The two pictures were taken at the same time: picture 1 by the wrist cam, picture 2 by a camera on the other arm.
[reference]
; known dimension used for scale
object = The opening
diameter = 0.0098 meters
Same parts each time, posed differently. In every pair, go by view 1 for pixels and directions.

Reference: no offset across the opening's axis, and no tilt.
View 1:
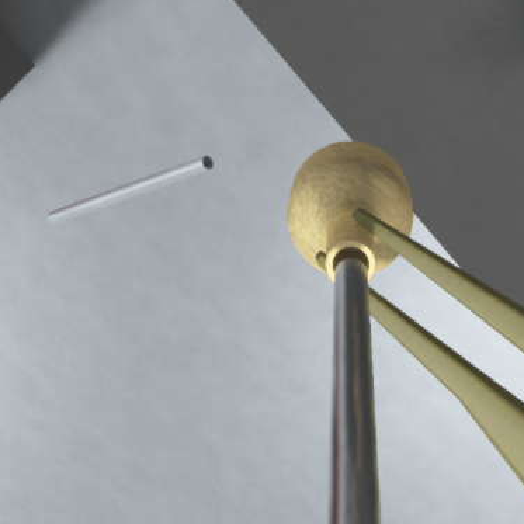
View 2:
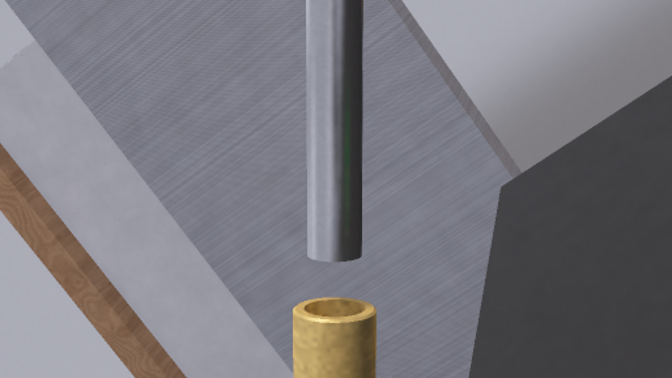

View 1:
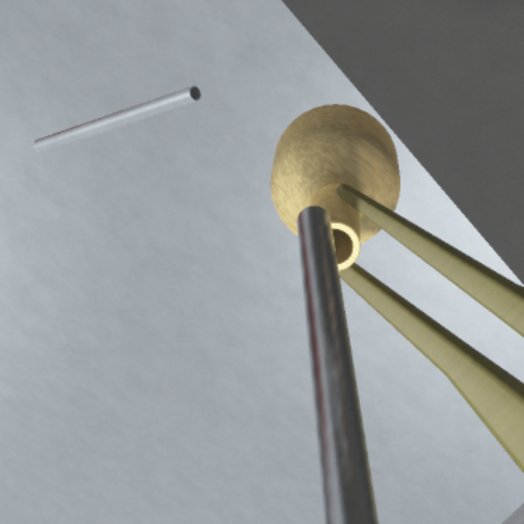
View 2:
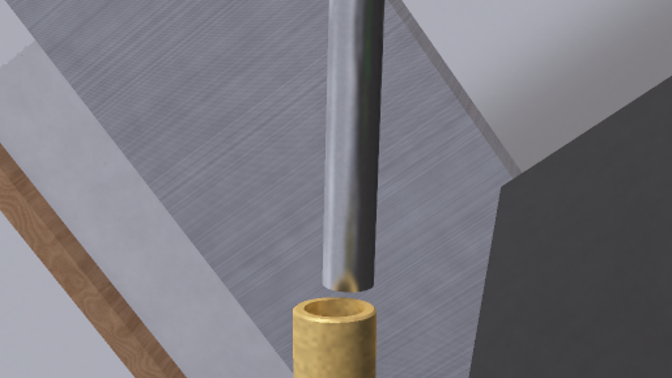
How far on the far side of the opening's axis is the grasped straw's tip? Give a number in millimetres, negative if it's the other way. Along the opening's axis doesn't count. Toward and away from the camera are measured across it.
-7
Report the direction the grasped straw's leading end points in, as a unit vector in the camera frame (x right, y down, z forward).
[-0.06, -0.48, 0.88]
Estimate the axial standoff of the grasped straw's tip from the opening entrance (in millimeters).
2 mm

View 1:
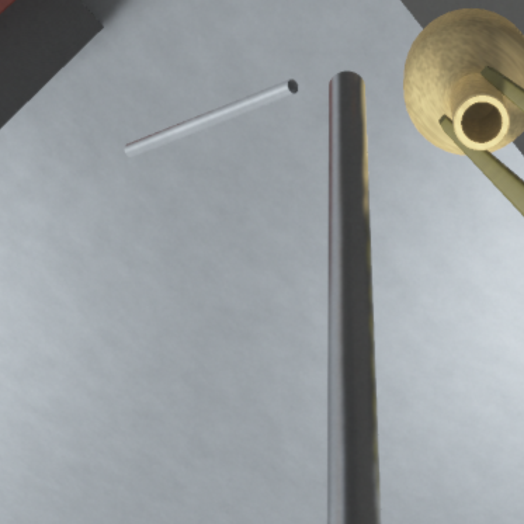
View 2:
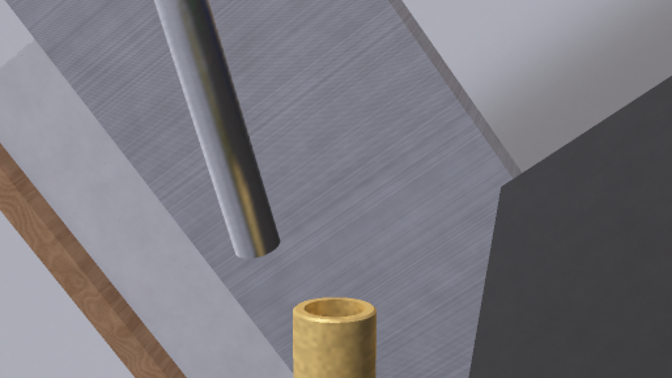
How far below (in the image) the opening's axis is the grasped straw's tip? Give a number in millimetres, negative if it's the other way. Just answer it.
-8
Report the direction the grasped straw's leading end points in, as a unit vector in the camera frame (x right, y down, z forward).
[0.00, -0.69, 0.73]
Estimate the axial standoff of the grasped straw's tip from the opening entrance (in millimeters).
3 mm

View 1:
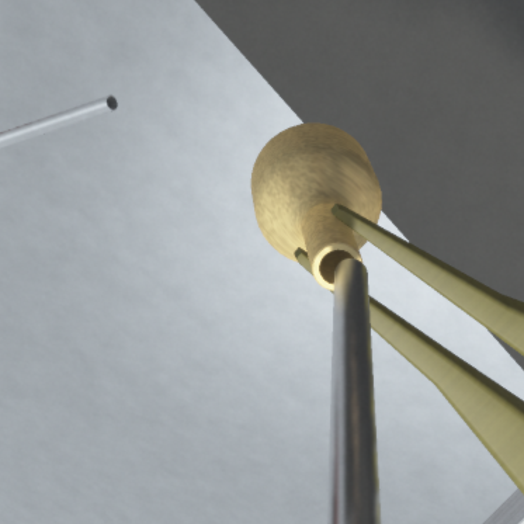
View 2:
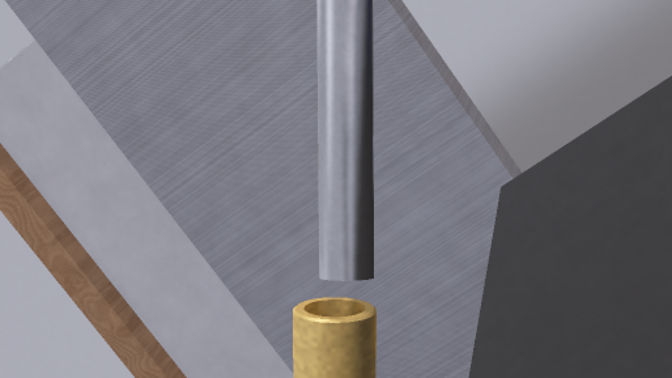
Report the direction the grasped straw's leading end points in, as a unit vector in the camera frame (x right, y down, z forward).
[0.01, -0.38, 0.92]
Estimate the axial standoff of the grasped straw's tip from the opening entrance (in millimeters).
6 mm
